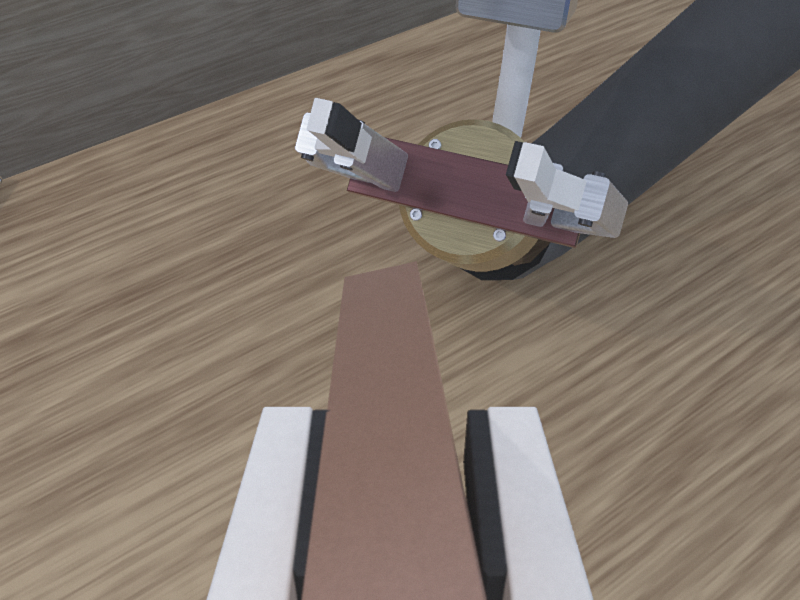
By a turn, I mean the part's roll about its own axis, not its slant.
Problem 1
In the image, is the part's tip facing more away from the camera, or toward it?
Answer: away
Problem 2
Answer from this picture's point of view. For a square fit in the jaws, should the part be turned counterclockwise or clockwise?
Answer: clockwise
